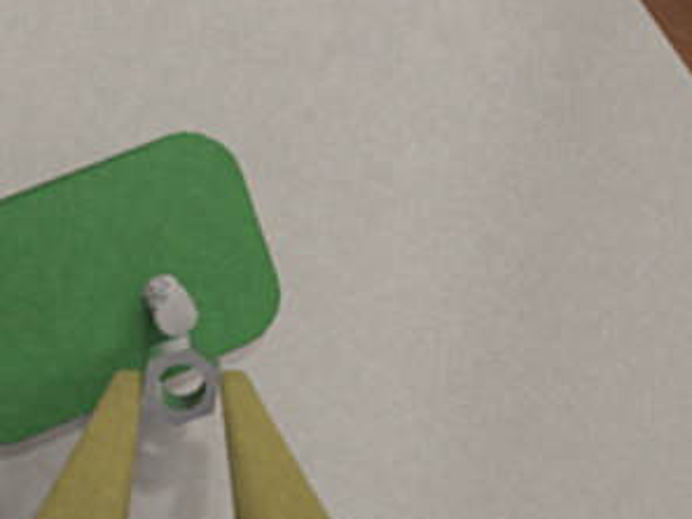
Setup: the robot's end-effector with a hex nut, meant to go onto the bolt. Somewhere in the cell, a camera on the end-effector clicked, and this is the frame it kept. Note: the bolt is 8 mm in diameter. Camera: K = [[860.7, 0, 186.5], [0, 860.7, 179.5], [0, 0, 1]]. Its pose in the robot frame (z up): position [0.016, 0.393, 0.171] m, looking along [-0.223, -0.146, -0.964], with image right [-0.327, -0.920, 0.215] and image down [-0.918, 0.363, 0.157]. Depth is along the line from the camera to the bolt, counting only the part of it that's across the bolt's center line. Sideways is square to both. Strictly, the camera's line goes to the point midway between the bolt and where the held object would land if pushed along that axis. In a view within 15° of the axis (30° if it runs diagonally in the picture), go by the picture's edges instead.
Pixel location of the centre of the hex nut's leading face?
[181, 372]

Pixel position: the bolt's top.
[177, 316]

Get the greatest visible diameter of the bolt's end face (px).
42

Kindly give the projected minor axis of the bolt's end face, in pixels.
39

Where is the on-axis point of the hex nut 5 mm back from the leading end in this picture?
[181, 383]

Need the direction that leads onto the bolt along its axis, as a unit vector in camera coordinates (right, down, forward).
[-0.21, -0.16, 0.96]

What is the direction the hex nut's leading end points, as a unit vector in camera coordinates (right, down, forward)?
[-0.01, -0.16, 0.99]

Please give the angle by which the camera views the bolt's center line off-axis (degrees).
21.6

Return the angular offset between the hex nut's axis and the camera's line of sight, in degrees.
21.8

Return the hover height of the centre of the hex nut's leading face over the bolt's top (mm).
4.3

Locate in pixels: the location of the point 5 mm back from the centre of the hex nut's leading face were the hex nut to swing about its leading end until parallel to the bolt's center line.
[187, 383]

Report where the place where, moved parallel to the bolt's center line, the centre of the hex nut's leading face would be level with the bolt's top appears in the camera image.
[176, 363]

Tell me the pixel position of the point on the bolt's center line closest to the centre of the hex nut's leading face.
[181, 323]

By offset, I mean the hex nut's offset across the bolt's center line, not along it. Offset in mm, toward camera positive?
-7.9 mm

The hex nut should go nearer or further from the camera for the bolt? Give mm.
Nearer, 7.9 mm.

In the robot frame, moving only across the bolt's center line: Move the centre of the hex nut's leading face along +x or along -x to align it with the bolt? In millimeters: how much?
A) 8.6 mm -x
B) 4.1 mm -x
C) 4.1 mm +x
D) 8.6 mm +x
D

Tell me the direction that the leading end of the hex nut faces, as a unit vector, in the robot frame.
[-0.07, -0.19, -0.98]

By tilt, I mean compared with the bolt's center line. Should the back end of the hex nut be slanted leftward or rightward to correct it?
It should be slanted rightward.

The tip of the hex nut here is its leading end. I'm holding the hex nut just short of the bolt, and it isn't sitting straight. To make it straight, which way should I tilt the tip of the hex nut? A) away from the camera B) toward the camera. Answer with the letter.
B

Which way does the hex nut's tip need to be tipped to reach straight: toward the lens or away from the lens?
Toward the lens, by 5.9°.

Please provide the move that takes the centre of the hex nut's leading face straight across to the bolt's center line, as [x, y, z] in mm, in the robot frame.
[8.6, -3.2, 0.0]
